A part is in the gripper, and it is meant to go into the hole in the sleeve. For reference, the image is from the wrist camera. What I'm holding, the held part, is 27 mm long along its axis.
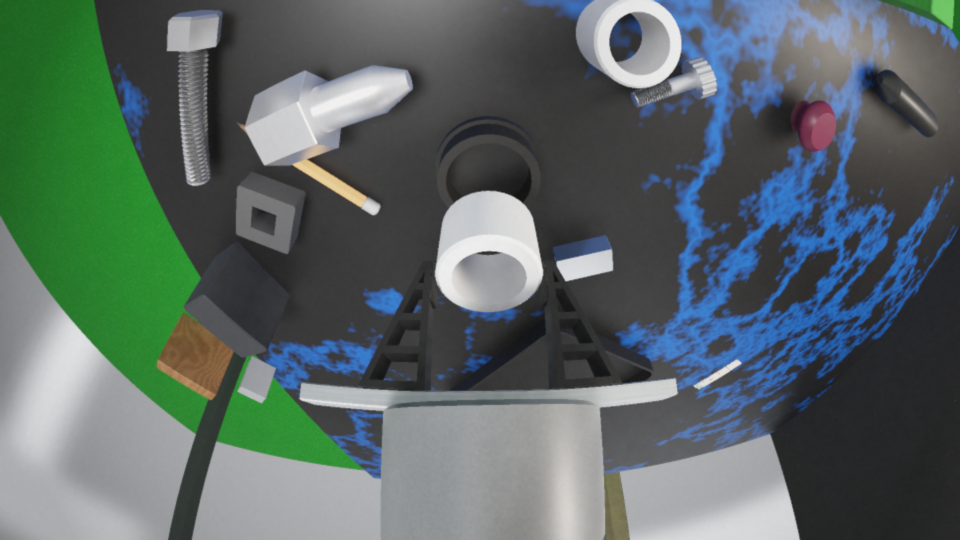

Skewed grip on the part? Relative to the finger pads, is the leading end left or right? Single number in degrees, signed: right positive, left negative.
1

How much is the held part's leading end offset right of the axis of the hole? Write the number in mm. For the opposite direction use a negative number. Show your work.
Leading end at [488, 230], hole at [488, 182]
Gap along the axis ≈ 27.8 mm
Pushed straight in, it lands at [486, 194]
Its miss has a component of 3.1 px left
Scale that way ≈ 2.19 px/mm
Offset = 3.1 / 2.19 = 1.4 mm
So: -1.4

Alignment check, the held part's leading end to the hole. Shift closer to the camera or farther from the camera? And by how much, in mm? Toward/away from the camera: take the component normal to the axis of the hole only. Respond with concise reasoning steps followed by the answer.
Leading end at [488, 230], hole at [488, 182]
Gap along the axis ≈ 27.8 mm
Pushed straight in, it lands at [486, 194]
Its miss has a component of 12.0 px farther from the camera
Scale that way ≈ 1.88 px/mm
Offset = 12.0 / 1.88 = 6.4 mm
So: closer, 6.4 mm

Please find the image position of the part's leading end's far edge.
[489, 264]

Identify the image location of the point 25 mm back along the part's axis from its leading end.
[488, 274]

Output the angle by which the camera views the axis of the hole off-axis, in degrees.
29 degrees

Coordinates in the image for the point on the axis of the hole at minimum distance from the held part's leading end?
[491, 217]
